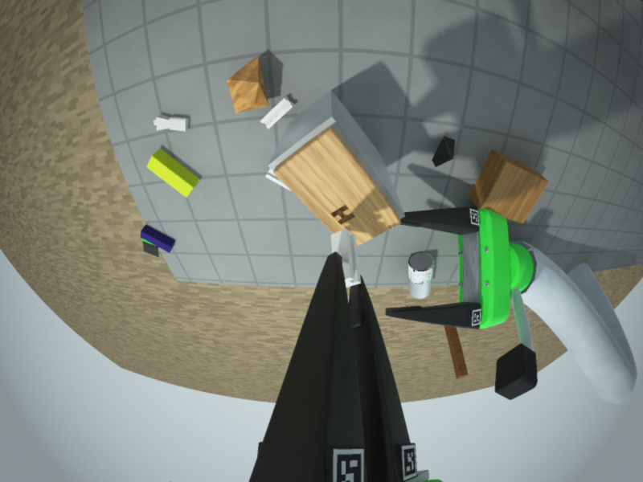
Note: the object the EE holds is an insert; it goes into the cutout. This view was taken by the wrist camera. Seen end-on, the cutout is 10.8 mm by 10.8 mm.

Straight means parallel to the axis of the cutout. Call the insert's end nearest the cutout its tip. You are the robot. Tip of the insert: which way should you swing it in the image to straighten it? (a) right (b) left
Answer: a
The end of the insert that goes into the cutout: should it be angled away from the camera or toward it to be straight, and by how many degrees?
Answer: Away from the camera, 17°
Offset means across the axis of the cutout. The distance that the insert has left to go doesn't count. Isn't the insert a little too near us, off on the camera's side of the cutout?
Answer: No
